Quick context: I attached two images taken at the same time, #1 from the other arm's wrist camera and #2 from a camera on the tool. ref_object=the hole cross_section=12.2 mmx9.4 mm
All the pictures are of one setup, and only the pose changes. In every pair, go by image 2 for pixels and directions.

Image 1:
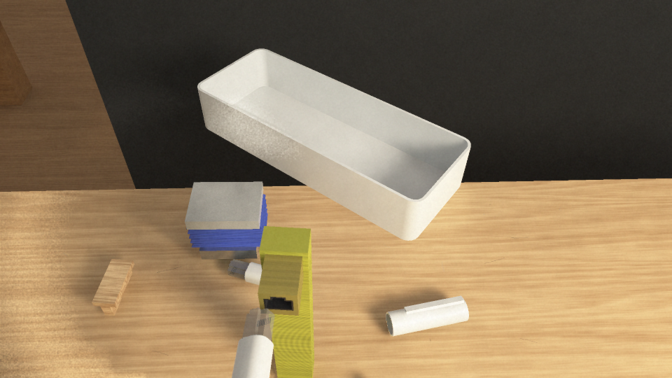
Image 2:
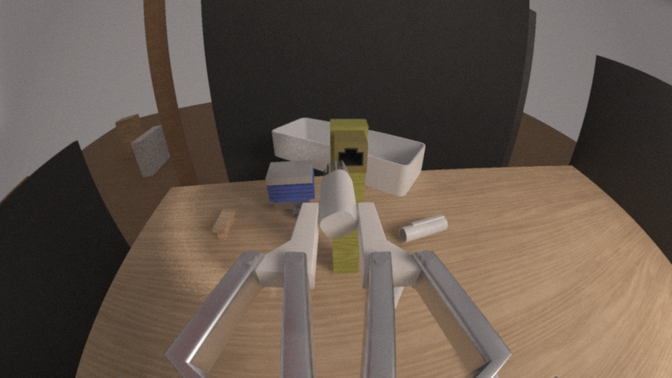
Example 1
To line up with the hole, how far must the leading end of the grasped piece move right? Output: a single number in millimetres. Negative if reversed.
9
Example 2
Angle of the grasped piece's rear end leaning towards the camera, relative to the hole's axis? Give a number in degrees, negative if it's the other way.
2
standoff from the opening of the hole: 3 mm

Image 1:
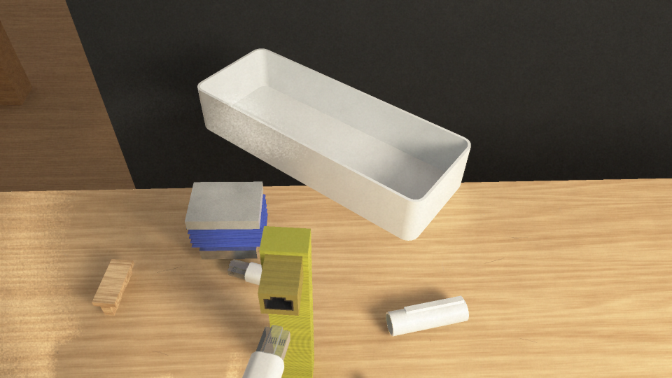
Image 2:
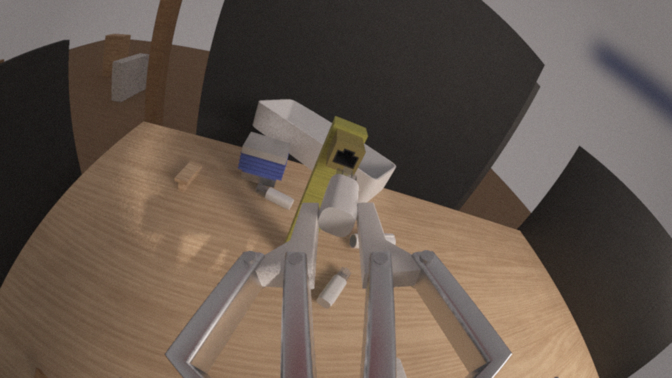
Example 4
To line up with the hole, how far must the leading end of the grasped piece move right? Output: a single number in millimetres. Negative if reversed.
1
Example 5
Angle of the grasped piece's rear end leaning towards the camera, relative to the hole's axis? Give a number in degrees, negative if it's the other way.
11
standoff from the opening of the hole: 12 mm

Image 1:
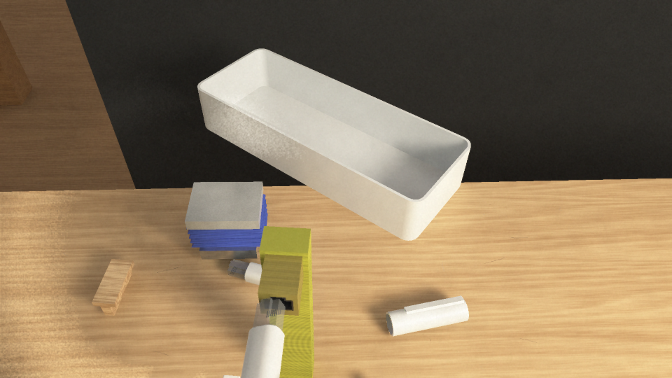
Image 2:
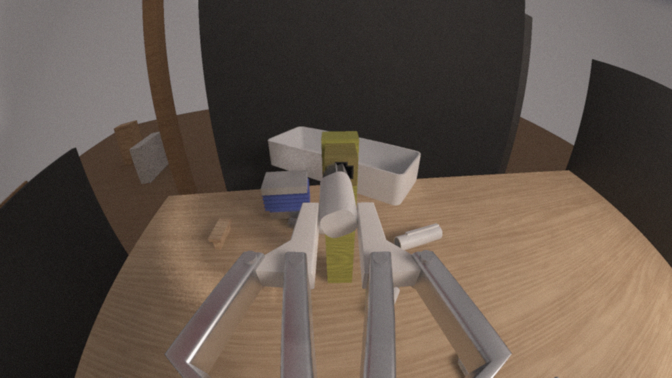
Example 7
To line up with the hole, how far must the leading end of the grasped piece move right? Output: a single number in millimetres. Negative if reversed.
3
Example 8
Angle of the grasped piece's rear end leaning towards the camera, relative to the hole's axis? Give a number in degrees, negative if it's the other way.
4
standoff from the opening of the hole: 1 mm

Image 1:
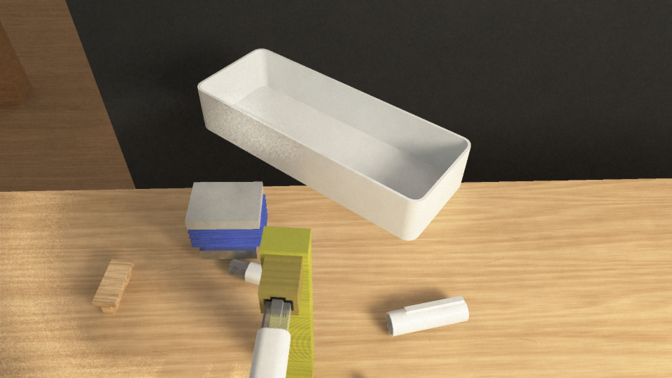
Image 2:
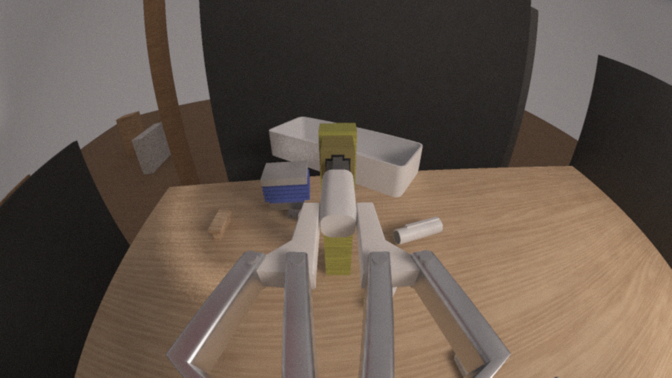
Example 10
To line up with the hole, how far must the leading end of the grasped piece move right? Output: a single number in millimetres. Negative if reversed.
0
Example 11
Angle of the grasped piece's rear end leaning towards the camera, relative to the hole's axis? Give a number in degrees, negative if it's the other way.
0
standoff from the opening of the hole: 0 mm

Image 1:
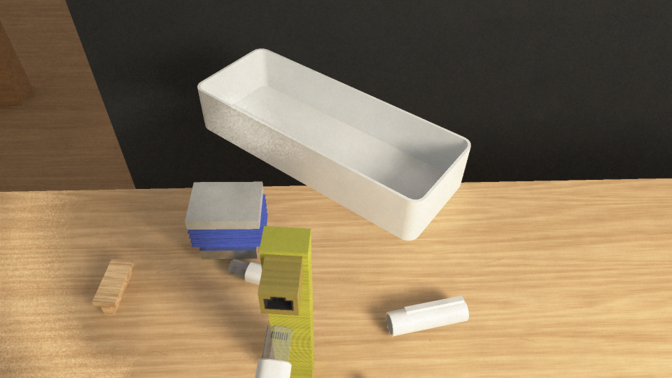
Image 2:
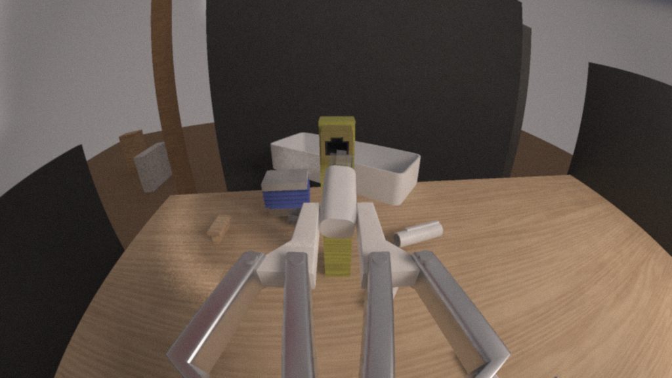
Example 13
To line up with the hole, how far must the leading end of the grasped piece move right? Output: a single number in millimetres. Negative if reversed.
-2
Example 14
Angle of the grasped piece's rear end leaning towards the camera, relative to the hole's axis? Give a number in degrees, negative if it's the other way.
-13
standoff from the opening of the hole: 11 mm

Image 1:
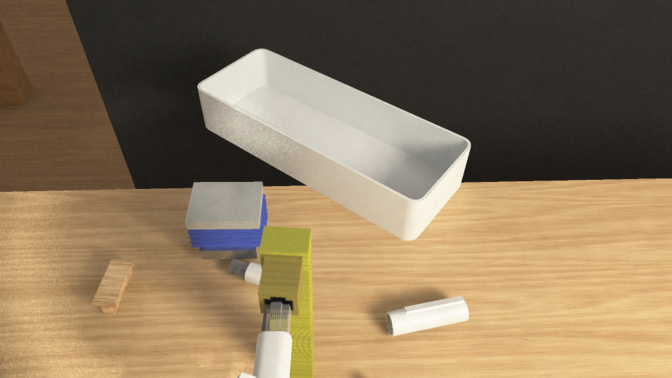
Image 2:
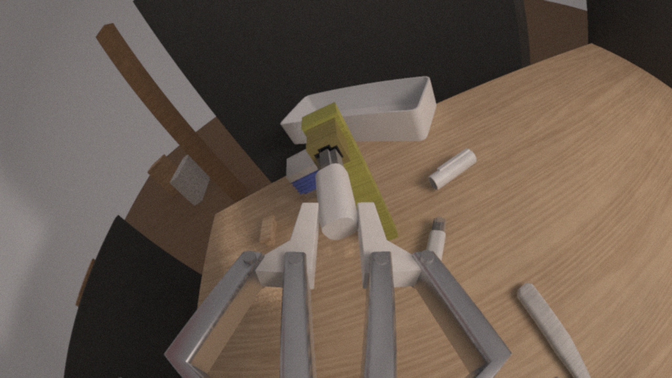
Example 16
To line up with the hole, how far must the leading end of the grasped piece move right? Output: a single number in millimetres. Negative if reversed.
0
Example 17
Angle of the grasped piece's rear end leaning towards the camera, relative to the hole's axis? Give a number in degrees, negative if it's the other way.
1
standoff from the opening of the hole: 2 mm
